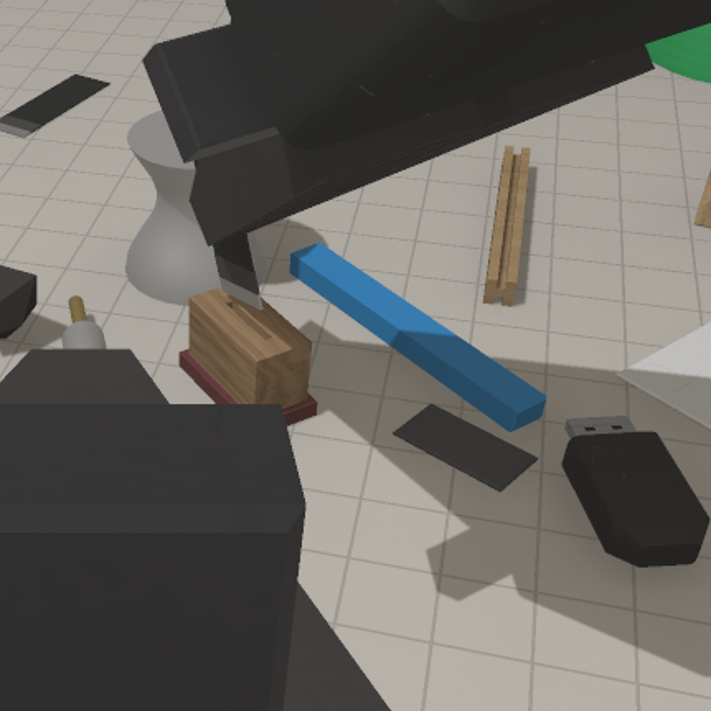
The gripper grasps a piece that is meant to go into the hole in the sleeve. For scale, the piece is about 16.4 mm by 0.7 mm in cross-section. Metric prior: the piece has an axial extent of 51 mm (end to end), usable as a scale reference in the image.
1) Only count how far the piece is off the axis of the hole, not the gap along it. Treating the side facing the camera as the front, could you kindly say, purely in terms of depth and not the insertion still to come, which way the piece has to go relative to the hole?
Toward the front
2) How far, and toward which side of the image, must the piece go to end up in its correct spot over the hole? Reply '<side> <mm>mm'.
right 1.8mm
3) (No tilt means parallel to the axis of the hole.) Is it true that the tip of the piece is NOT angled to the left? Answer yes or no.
yes
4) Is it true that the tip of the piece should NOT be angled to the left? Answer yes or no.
no
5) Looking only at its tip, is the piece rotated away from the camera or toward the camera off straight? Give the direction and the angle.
Toward the camera, 6°
